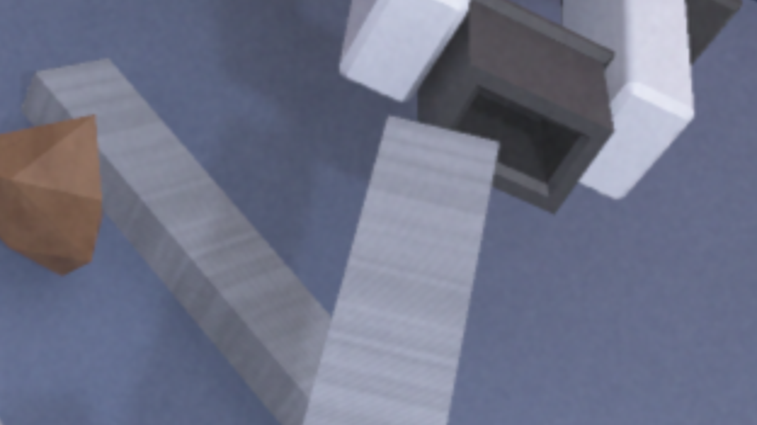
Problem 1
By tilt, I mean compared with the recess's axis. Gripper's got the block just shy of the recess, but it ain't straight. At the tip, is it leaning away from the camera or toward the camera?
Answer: Toward
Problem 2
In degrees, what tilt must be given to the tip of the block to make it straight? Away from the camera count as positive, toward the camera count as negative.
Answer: +6°
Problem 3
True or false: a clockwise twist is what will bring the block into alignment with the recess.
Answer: True
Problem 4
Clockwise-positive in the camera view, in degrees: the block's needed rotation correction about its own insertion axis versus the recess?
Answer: 16°
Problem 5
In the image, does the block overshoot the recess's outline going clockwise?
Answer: No.
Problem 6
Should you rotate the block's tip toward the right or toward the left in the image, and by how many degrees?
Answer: Toward the left, 8°
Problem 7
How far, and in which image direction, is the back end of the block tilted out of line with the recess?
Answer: 8° to the left
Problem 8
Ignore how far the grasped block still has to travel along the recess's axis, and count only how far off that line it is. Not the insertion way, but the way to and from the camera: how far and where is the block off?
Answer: 5 mm too close to the camera
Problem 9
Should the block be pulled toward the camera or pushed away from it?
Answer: pushed
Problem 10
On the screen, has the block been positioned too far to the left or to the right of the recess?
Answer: It has been positioned too far to the left.
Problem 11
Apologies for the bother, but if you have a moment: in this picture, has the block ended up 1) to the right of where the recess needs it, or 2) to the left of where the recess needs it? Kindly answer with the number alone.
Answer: 2
